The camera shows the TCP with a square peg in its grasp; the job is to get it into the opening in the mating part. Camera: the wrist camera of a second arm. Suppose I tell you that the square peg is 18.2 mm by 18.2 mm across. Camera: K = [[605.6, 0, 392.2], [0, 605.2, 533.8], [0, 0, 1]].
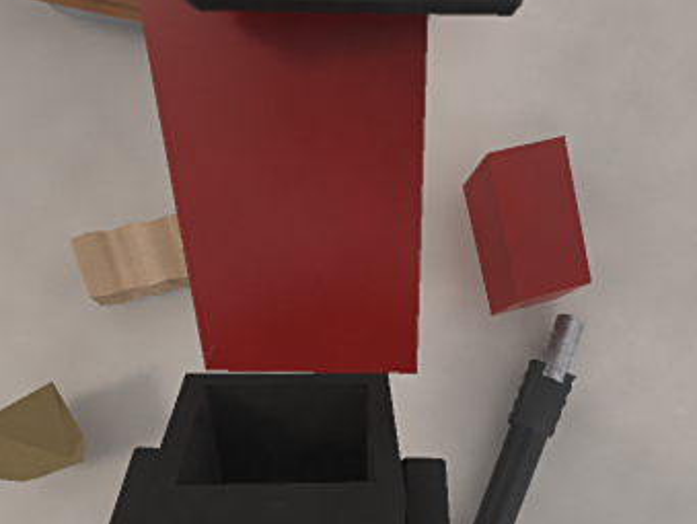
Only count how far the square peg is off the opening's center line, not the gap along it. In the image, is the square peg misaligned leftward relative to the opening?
No
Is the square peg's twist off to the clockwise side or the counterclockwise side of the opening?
clockwise
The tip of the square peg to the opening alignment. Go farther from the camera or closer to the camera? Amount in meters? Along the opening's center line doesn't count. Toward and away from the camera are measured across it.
Closer, 0.0018 m
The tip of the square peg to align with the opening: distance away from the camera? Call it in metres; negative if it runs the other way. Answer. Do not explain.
-0.0018
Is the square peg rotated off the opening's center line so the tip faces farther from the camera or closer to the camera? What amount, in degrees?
Closer, 7°
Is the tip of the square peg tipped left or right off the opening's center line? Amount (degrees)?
Right, 1°
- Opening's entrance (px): (282, 428)
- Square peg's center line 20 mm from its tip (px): (306, 82)
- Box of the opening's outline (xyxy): [175, 383, 376, 485]
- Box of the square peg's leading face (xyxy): [205, 309, 417, 373]
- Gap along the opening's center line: 0.0090 m
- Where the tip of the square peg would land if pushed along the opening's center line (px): (326, 417)
